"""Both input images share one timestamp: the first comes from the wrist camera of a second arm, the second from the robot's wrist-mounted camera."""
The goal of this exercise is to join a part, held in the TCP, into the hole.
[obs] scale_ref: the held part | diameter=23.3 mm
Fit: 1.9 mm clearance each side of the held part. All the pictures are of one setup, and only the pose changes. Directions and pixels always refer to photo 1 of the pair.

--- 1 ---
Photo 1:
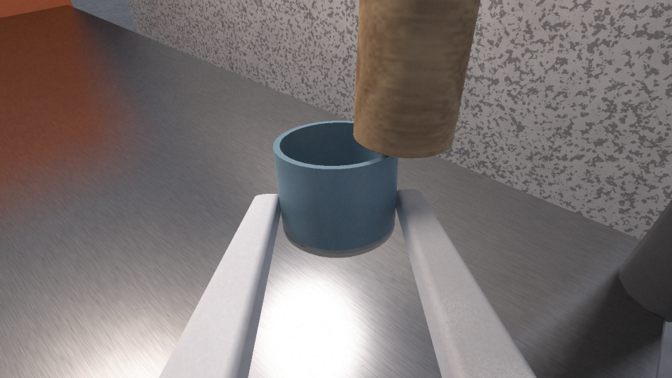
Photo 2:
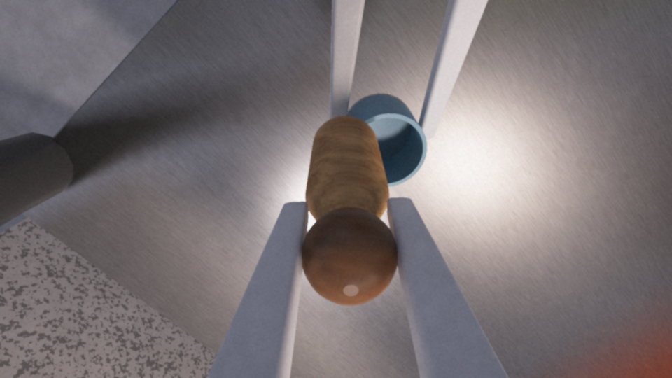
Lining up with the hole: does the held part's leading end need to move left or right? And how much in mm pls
left, 15.8 mm
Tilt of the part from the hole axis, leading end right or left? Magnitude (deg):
left, 3.0 degrees
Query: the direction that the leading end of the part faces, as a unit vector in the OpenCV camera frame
[-0.03, 0.87, 0.50]
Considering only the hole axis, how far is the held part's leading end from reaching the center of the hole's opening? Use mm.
0.8 mm

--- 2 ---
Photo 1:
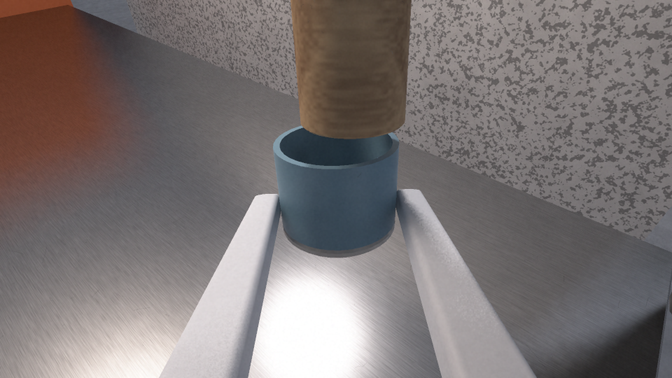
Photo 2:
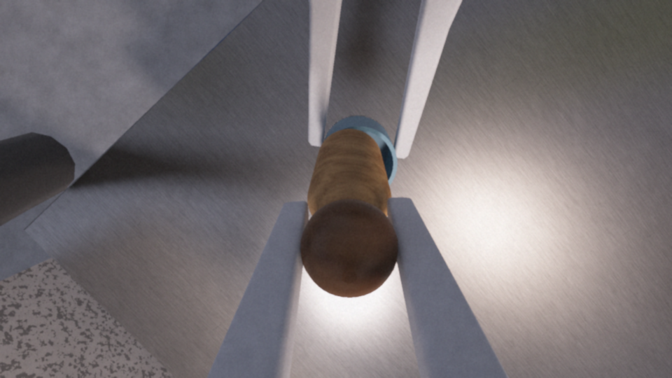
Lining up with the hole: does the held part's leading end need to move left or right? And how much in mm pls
left, 3.9 mm
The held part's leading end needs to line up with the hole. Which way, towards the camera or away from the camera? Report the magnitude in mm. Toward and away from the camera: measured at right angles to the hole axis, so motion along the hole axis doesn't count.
away, 3.3 mm
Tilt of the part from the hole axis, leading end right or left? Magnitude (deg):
right, 0.2 degrees
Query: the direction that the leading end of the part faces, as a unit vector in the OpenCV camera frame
[0.03, 0.89, 0.46]
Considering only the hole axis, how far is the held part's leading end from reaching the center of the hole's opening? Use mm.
6.0 mm

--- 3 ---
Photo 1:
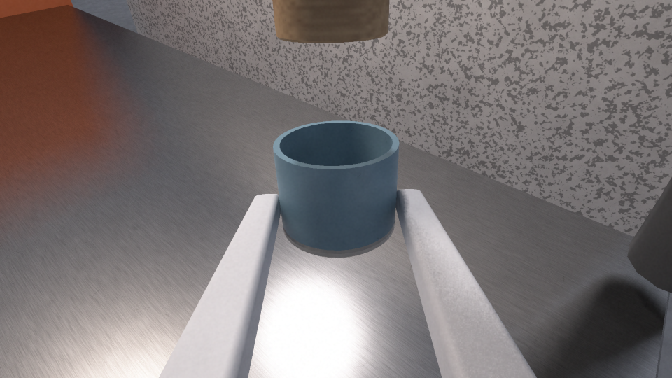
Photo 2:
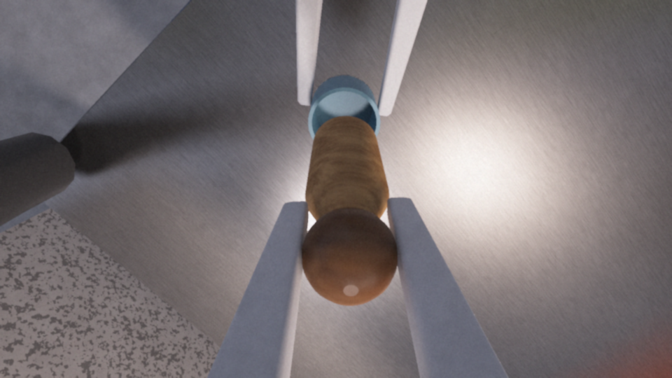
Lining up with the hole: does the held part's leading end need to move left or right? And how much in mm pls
0.0 mm
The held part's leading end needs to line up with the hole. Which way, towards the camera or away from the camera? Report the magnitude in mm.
0.0 mm
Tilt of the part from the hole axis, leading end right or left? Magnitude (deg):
0.0 degrees
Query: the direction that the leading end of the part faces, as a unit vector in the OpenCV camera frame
[0.03, 0.88, 0.48]
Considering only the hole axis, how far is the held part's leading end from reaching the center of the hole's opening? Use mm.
23.9 mm

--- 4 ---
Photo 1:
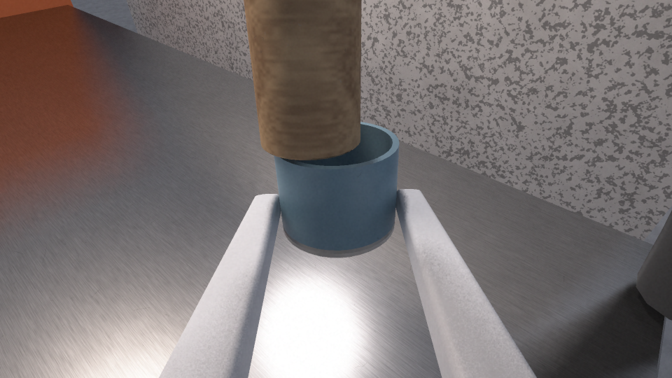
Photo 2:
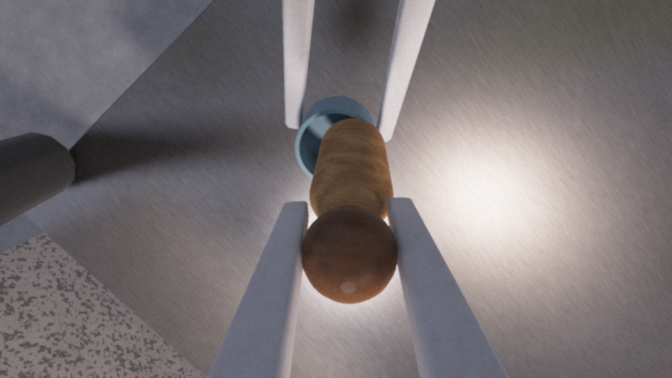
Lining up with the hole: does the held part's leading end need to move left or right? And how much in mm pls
right, 5.9 mm
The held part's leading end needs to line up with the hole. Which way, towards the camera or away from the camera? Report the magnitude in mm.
away, 1.2 mm
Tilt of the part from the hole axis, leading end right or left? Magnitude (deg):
left, 0.7 degrees
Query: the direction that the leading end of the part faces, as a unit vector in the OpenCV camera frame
[0.02, 0.90, 0.44]
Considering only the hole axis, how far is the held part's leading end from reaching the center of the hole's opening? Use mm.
0.6 mm
